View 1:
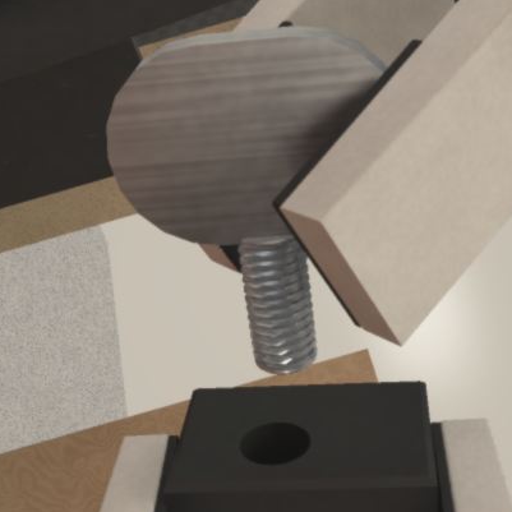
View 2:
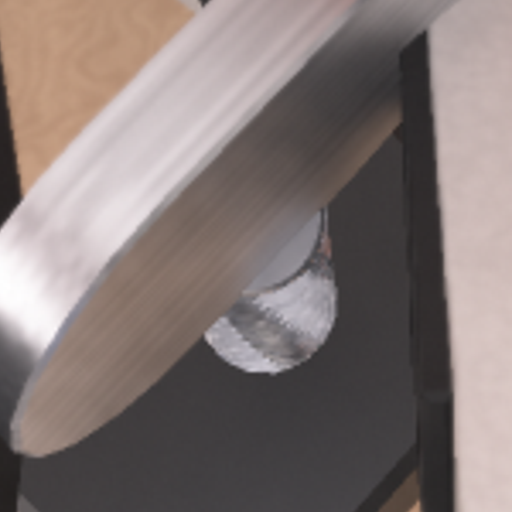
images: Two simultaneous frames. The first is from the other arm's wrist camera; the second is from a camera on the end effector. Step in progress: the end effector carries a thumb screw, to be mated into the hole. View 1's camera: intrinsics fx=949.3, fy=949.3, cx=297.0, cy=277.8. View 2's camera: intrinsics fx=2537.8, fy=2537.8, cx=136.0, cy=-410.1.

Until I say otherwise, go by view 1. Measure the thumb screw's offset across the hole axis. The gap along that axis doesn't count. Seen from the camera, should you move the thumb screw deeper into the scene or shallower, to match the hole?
Shallower
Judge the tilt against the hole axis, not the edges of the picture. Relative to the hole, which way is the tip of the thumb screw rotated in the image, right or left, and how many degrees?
Right, 2 degrees
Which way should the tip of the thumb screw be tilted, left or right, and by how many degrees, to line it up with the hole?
Left, 2 degrees
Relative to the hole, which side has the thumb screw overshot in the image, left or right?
Right
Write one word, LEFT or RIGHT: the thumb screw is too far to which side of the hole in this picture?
RIGHT
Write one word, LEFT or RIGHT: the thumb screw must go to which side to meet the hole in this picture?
LEFT
